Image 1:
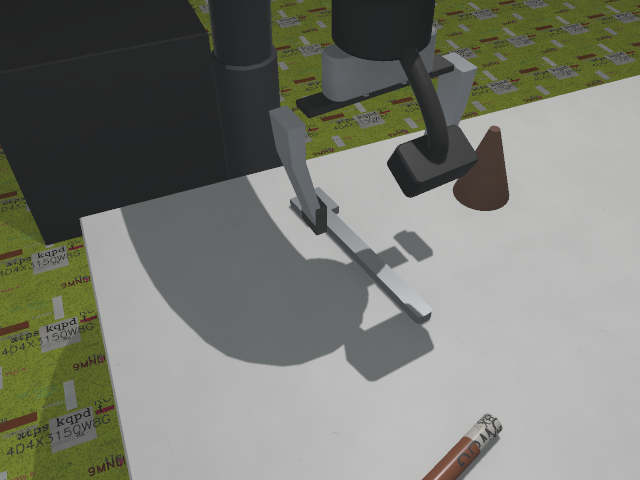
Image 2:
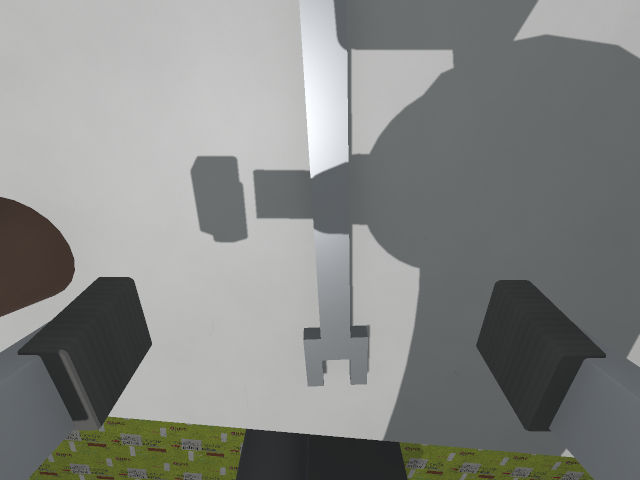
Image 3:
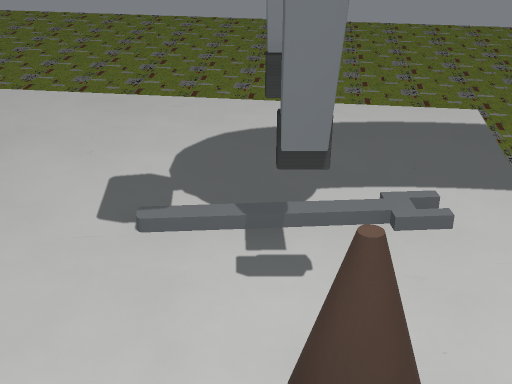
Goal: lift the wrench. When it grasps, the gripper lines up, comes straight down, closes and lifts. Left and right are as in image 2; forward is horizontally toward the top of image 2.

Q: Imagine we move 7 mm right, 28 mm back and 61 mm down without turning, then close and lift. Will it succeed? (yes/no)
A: yes
